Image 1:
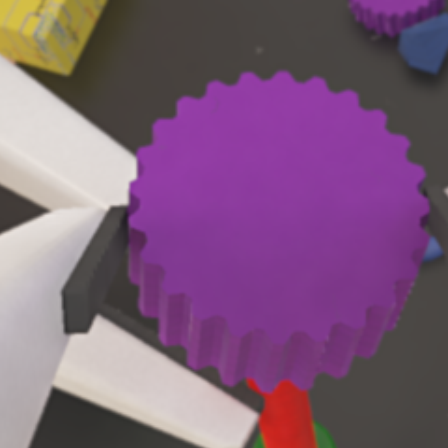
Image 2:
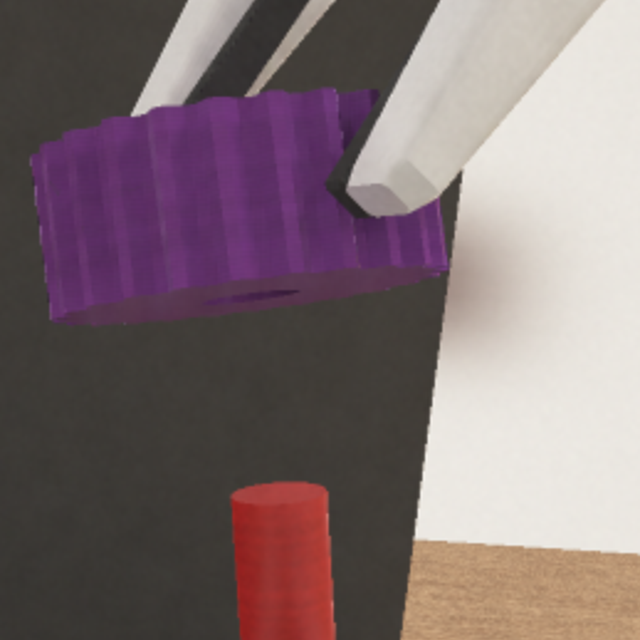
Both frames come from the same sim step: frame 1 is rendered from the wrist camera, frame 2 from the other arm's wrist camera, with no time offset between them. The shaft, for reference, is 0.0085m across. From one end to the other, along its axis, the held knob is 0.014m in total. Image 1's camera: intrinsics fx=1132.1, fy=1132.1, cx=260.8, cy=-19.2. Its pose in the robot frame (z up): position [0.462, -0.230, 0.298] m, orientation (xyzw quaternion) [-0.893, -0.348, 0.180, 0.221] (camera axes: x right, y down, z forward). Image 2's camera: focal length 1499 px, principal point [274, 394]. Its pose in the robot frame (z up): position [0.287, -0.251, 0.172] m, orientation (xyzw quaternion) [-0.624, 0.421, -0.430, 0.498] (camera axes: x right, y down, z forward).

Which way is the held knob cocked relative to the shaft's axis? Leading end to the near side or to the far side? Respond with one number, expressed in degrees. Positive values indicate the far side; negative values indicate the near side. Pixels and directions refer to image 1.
4

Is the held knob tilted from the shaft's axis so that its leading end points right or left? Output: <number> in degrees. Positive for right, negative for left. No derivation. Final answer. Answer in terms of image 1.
-10

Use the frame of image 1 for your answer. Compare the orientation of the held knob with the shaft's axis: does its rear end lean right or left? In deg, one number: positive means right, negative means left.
10
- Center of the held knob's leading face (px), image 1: [270, 251]
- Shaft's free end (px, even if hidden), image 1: [260, 313]
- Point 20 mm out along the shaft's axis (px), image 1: [244, 241]
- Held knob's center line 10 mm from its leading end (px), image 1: [277, 213]
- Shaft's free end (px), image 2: [278, 493]
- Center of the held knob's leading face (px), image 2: [250, 297]
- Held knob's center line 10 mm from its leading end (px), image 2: [235, 184]
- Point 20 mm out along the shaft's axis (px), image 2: [264, 265]
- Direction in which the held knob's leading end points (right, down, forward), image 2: [0.13, 0.99, -0.02]
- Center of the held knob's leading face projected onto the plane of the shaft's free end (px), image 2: [262, 487]
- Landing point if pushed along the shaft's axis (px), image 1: [282, 312]

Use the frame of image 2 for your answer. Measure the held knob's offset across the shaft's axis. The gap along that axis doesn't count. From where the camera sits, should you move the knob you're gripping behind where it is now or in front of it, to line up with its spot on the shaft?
In front

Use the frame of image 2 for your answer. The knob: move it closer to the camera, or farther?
Closer
